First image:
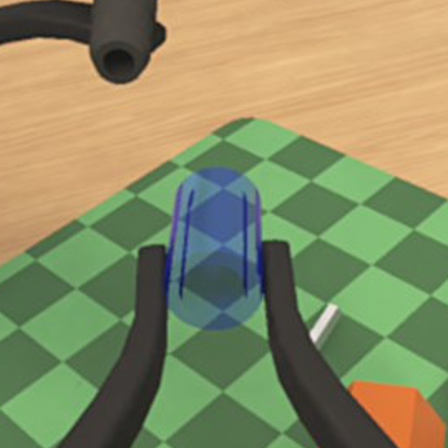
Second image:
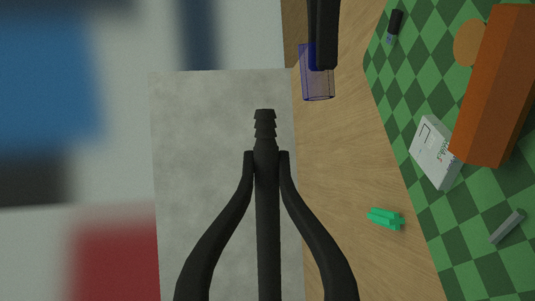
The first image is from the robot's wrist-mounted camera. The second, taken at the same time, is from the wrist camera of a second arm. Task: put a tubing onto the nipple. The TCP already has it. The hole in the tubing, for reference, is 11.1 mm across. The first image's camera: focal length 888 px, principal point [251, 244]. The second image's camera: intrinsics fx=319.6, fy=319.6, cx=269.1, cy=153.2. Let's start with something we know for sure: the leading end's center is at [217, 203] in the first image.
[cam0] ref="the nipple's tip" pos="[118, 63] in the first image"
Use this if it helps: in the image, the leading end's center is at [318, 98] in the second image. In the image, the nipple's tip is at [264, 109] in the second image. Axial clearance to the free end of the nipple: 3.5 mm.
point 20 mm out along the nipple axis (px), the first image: [111, 128]
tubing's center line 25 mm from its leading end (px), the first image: [213, 285]
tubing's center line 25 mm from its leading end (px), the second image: [314, 46]
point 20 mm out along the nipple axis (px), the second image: [263, 64]
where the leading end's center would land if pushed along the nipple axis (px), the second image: [318, 105]
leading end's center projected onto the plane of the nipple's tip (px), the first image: [217, 192]
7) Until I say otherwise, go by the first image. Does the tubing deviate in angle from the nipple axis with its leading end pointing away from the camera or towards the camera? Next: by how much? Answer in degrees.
away, 5 degrees
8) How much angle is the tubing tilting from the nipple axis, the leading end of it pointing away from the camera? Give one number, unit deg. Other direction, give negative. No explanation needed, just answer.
+5
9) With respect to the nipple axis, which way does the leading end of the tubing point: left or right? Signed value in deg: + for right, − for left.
+4
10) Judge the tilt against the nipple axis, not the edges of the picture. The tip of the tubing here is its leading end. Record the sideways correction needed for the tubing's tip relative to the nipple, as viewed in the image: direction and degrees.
Left, 4°
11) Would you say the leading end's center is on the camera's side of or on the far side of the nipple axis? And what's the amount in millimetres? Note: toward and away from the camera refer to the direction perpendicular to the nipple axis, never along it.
far side, 26.9 mm
